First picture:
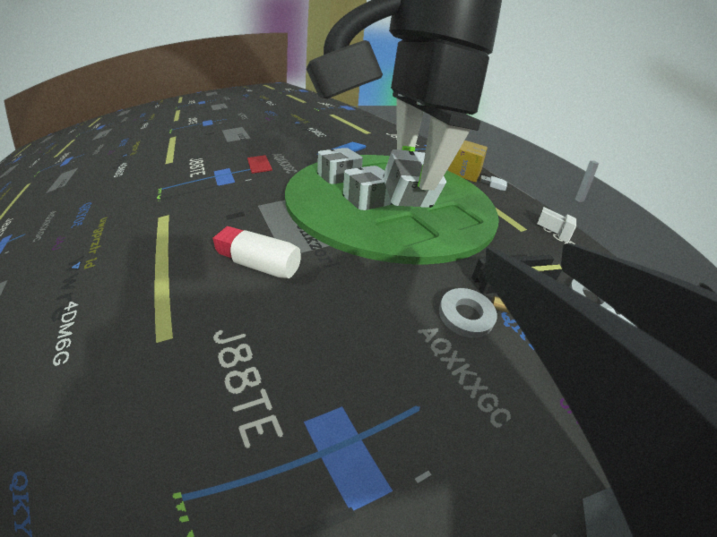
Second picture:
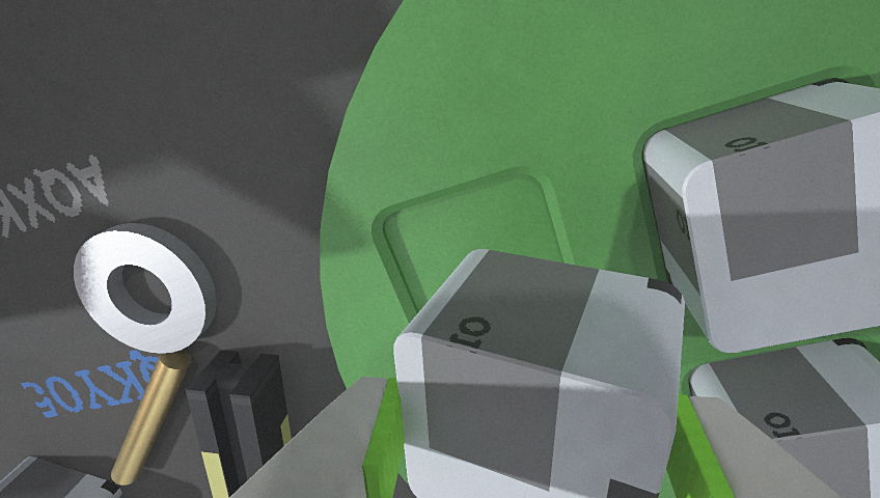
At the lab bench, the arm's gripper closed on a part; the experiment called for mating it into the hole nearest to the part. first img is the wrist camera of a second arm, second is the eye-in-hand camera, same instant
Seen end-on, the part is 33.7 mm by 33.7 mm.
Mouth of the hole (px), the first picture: (406, 227)
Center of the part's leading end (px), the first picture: (407, 190)
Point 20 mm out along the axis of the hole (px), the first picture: (411, 204)
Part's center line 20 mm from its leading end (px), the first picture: (416, 170)
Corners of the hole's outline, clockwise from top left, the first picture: (374, 221), (410, 212), (438, 234), (402, 245)
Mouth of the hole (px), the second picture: (478, 271)
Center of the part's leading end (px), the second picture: (558, 349)
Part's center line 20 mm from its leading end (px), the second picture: (524, 437)
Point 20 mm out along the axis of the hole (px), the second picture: (472, 321)
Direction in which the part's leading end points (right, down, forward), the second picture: [0.43, -0.45, 0.78]
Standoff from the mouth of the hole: 24 mm
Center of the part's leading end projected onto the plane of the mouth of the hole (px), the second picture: (549, 284)
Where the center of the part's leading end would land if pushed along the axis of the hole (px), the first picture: (403, 217)
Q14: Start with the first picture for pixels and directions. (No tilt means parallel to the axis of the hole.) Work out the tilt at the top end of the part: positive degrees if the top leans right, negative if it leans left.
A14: +11°
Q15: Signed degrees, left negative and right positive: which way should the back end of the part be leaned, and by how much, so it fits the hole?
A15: -11°
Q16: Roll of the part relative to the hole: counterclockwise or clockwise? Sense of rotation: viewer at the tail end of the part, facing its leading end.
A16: Clockwise
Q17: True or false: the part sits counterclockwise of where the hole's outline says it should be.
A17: False.
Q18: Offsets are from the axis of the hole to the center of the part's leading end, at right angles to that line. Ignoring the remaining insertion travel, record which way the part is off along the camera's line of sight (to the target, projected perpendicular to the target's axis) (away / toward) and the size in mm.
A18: Away, 14 mm
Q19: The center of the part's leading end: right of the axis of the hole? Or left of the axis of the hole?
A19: Left
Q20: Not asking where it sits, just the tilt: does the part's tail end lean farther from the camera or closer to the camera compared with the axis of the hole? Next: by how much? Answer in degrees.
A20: Closer, 15 degrees
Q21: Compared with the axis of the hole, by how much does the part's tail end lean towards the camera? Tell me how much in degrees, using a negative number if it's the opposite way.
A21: 15
